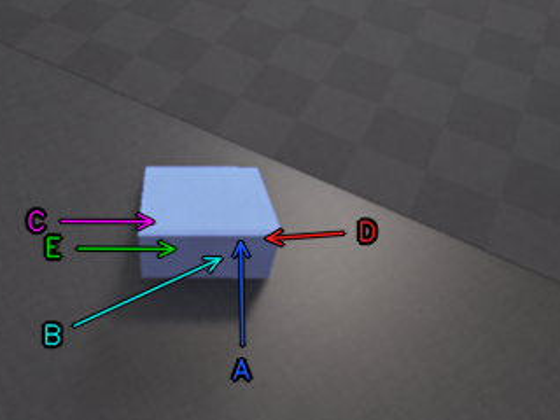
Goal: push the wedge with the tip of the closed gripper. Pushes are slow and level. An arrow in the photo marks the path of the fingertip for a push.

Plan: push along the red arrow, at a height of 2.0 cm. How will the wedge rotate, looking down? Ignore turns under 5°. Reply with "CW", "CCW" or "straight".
CW
